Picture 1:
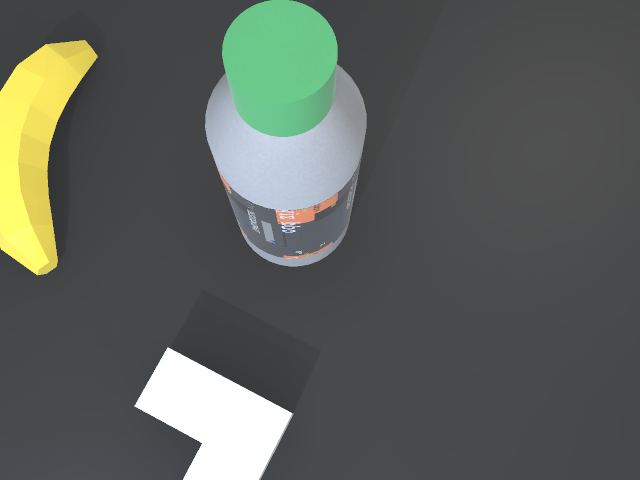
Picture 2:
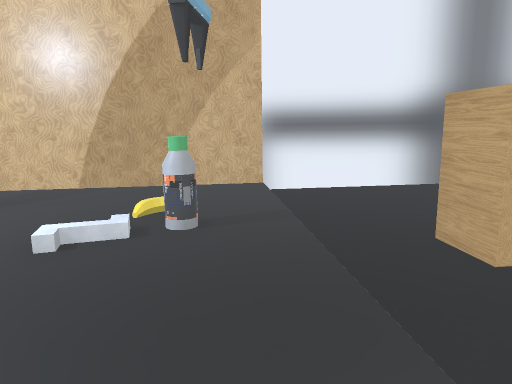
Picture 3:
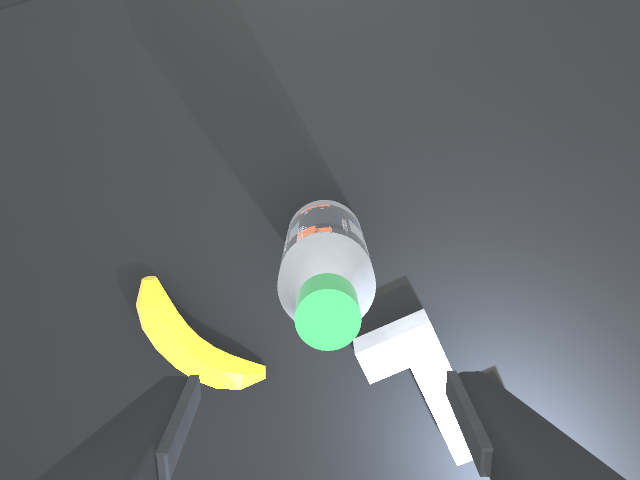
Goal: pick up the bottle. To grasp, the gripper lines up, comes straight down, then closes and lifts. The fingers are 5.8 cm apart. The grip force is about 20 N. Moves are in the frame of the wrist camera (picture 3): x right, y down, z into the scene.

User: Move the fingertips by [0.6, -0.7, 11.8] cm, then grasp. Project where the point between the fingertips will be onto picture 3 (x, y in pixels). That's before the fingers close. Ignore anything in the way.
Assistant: [334, 300]

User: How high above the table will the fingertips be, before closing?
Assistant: 11.6 cm

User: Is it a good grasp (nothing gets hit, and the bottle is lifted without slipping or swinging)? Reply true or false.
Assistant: true
